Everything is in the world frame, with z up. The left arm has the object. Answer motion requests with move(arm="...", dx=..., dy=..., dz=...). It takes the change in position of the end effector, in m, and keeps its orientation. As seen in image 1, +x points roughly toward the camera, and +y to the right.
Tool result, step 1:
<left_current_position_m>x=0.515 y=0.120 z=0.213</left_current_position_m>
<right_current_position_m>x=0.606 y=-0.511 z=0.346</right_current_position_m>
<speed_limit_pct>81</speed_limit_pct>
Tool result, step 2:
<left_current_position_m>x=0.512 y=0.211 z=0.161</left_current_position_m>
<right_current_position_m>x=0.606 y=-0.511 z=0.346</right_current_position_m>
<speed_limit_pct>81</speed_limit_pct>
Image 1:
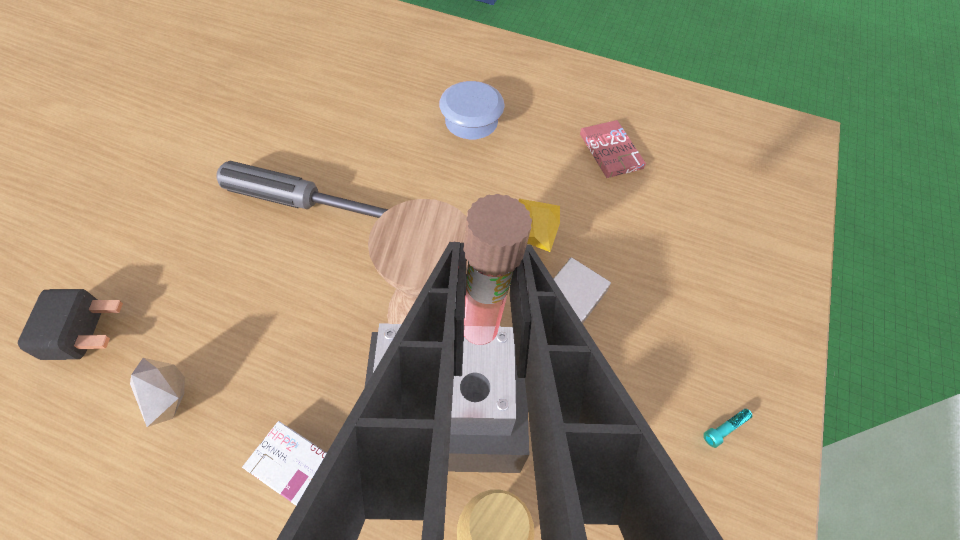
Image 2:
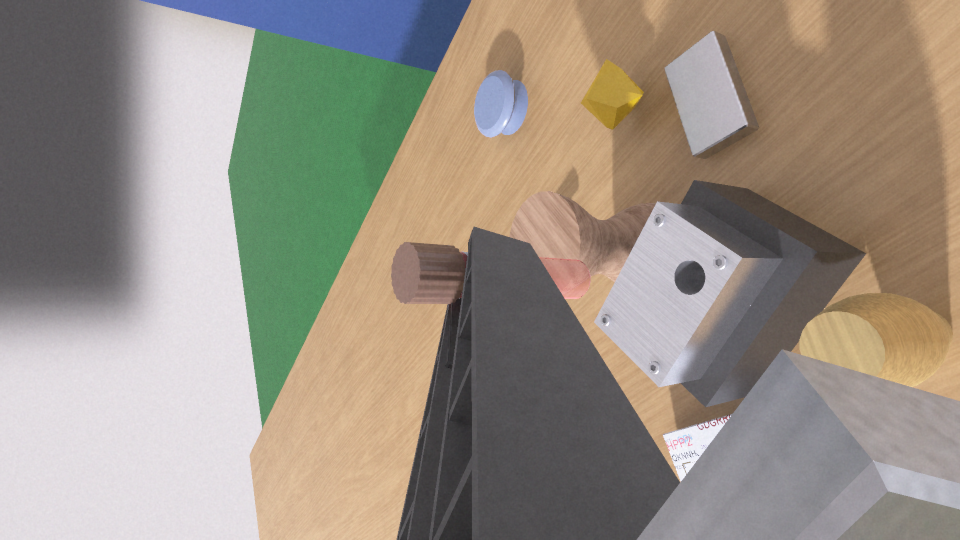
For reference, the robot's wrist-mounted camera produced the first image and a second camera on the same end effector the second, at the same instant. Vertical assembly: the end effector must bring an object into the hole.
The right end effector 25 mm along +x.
move(arm="right", dx=0.025, dy=0.000, dz=0.000)

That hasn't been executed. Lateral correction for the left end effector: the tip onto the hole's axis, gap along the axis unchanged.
move(arm="left", dx=0.000, dy=0.000, dz=0.000)

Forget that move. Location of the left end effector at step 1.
x=0.515 y=0.120 z=0.213
